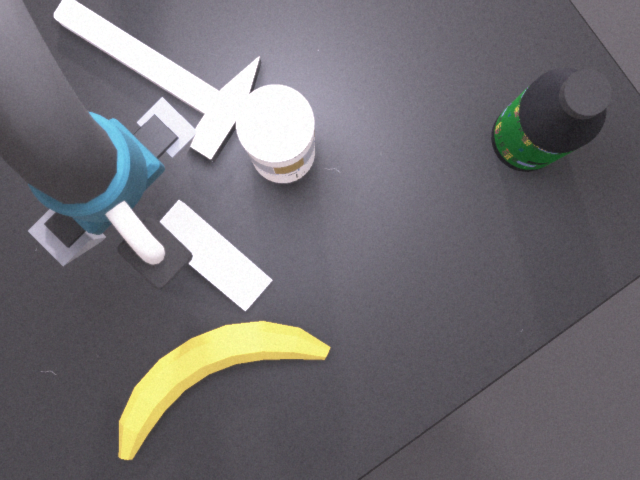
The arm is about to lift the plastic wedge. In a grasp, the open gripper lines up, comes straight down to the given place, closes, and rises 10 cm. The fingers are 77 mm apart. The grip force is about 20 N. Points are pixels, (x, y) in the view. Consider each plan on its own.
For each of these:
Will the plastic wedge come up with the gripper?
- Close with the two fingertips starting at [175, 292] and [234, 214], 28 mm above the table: No
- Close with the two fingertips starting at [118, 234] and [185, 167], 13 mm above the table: No
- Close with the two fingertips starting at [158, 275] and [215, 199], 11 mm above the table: Yes
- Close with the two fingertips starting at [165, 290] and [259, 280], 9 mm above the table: No
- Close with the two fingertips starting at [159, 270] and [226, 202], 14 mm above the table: Yes
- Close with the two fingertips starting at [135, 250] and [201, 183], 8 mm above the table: Yes
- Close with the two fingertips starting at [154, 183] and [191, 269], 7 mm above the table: No
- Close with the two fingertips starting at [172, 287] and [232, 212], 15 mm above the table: Yes
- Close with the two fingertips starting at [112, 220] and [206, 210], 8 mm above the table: No
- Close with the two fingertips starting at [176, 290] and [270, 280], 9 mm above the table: No
